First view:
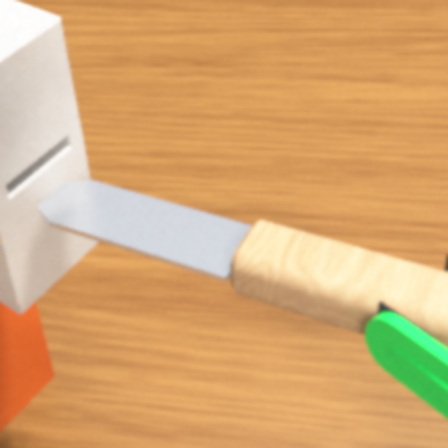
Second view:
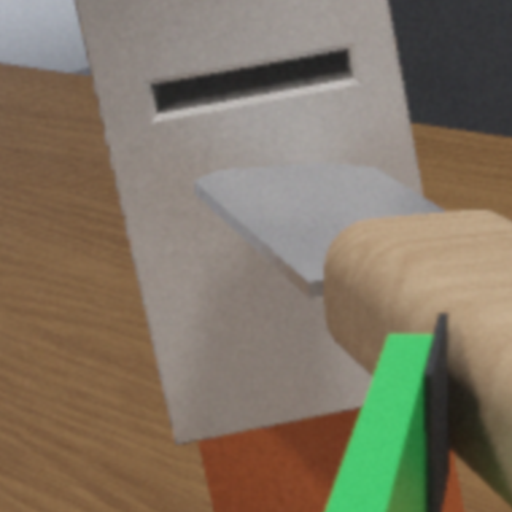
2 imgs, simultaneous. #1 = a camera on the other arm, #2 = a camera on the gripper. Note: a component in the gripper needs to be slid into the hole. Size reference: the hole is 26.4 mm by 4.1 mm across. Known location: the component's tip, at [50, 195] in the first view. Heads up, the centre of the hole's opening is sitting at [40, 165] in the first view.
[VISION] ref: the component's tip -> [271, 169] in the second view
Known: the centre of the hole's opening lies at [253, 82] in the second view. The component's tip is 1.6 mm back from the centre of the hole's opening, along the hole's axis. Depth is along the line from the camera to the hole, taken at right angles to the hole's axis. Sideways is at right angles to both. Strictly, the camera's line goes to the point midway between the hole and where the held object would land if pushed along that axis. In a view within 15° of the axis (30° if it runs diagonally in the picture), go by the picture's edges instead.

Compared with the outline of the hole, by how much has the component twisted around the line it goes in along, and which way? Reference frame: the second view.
Clockwise, 9°.

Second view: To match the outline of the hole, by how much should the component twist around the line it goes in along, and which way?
Anticlockwise, 9°.

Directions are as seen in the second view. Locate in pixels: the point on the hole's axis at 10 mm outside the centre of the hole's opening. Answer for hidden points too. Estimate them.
[255, 96]

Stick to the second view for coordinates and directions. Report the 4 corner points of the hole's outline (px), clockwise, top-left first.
[150, 85], [348, 49], [354, 79], [157, 115]

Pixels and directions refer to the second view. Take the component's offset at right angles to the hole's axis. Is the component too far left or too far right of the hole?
right

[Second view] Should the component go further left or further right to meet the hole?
left

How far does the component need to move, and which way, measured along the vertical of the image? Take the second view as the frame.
11.5 mm toward the top

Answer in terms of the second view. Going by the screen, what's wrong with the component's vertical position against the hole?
It's low

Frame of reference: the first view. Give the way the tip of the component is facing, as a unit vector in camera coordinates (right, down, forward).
[-0.87, -0.16, 0.47]

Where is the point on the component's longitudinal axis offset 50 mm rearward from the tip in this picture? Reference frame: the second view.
[379, 249]

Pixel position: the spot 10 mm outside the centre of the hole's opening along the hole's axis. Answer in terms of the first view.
[63, 177]

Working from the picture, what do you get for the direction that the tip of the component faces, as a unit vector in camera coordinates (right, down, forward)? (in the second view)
[-0.38, -0.24, 0.89]

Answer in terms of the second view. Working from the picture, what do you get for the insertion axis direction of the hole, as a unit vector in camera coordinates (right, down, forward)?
[-0.18, -0.29, 0.94]

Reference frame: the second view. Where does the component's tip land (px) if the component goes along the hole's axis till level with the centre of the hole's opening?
[270, 166]

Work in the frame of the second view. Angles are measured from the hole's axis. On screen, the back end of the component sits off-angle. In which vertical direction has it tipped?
Up

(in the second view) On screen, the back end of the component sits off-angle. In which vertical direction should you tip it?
Down

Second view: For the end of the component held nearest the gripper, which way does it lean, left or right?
right

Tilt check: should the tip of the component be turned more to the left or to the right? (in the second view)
right

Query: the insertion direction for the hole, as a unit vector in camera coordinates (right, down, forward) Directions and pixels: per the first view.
[-0.75, -0.26, 0.61]

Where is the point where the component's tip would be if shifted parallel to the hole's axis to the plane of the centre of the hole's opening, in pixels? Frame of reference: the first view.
[46, 193]

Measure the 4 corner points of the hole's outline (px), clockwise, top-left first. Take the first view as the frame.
[7, 185], [68, 136], [70, 146], [10, 195]

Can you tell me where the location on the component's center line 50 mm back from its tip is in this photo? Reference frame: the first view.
[195, 239]
